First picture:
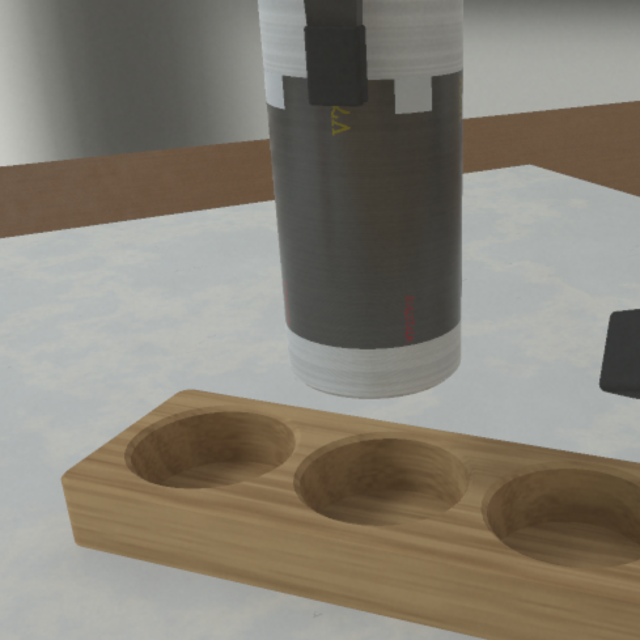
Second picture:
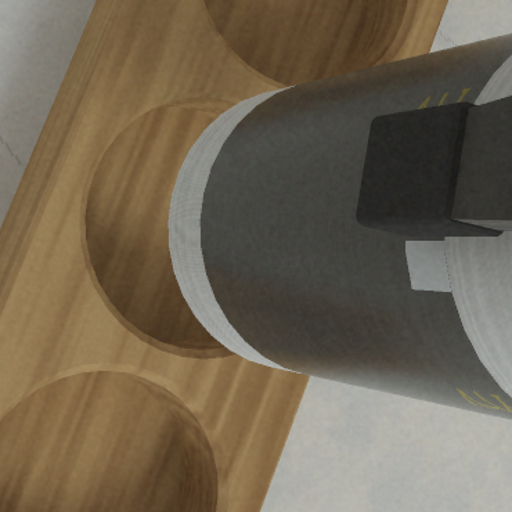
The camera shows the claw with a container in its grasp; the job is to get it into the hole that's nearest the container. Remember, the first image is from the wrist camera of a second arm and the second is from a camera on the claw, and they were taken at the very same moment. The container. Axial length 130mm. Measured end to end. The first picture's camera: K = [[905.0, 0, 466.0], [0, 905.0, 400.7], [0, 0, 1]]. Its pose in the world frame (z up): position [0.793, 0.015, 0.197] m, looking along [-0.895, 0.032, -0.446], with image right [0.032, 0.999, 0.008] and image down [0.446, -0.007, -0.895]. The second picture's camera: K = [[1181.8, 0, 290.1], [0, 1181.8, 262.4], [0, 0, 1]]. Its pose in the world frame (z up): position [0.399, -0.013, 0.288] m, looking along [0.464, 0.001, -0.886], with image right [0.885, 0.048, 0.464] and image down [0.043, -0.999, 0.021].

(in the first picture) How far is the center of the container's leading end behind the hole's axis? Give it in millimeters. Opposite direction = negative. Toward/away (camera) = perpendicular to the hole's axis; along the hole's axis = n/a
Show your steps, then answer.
The first picture: leading end at (376, 364), hole at (384, 474)
The second picture: leading end at (293, 229), hole at (210, 223)
Let g be the gap along the axis, d the offset away from the first picture's camera, and s the offset to the right in the first picture
s ≈ -1.5 mm
In the first picture it looks 37.3 mm out along the axis: 0.86 g + 0.52 d = 37.3
In the second picture it looks 17.2 mm out along the axis: 0.4 g - 0.92 d + 0.01 s = 17.2
Solving: g = 43.3 mm, d = 0.1 mm
Final answer: 0.1
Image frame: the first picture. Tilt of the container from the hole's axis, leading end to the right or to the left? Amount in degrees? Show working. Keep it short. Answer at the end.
Leading end at (376, 364)
50 mm back along its center line: (370, 218)
If it were straight, that would be at (370, 218)
The difference has a component of 0.1 px to the right
At about 3.21 px/mm, that's 0.1 / 3.21 = 0.0 mm
Its rear end leans asin(0.0 / 50) = 0° that way
Final answer: 0 deg
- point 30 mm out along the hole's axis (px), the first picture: (382, 399)
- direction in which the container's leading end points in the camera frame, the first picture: [-0.01, 0.89, 0.45]
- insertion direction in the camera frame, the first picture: [-0.01, 0.90, 0.45]
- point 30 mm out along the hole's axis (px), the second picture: (265, 222)
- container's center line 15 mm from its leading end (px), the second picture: (329, 229)
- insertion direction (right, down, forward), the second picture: [-0.46, -0.02, 0.89]
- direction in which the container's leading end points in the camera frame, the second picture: [-0.46, -0.02, 0.89]
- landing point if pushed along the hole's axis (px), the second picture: (209, 230)
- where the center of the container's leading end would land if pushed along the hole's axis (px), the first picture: (380, 474)
